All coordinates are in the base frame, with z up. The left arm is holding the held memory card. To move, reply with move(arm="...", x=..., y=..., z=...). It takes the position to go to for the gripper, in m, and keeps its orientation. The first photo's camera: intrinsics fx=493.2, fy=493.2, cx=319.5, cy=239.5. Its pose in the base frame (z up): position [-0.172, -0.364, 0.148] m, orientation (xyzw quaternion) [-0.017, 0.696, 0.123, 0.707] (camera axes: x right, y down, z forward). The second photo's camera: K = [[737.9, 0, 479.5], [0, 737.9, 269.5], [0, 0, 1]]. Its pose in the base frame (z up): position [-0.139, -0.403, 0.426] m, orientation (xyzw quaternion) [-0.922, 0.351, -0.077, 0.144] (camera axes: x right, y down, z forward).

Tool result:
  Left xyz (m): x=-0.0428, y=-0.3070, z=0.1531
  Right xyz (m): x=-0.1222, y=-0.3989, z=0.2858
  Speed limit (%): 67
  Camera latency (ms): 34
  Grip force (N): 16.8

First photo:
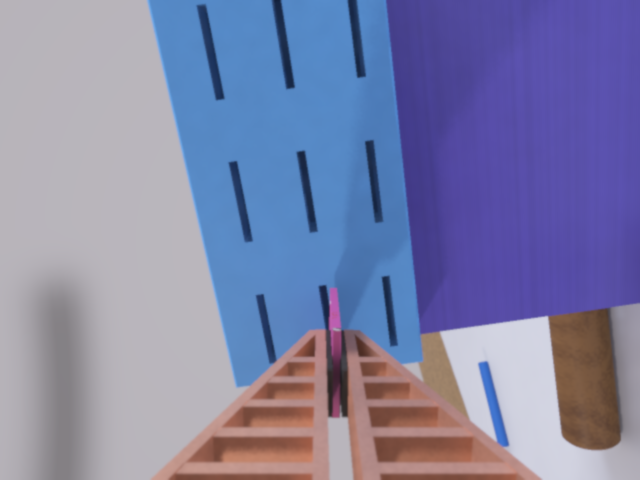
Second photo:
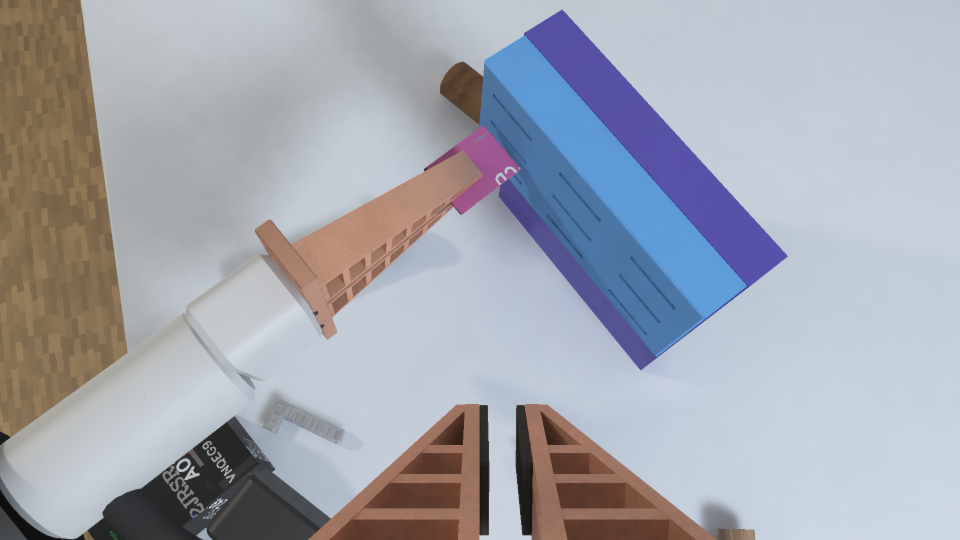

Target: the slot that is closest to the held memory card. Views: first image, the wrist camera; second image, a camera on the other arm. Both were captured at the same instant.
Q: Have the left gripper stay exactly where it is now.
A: move(arm="left", x=-0.0428, y=-0.3070, z=0.1531)
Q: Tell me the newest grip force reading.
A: 16.8 N
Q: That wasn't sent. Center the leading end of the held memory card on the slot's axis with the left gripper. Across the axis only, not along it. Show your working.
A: Now at x=-0.0428, y=-0.3070, z=0.1531
Move by x=0.0000, y=0.0000, z=0.0015
x: -0.0428 + 0.0000 = -0.0428
y: -0.3070 + 0.0000 = -0.3070
z: 0.1531 + 0.0015 = 0.1546
=> move(arm="left", x=-0.0428, y=-0.3070, z=0.1546)
